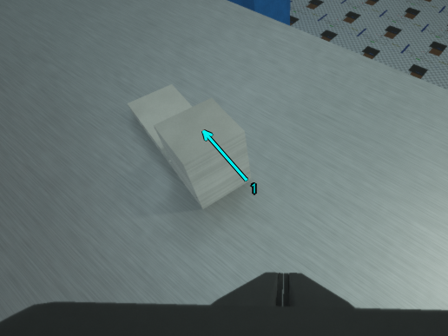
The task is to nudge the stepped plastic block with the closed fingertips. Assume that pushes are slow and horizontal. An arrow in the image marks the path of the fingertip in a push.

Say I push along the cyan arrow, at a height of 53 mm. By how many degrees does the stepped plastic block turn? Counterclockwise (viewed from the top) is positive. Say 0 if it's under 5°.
0
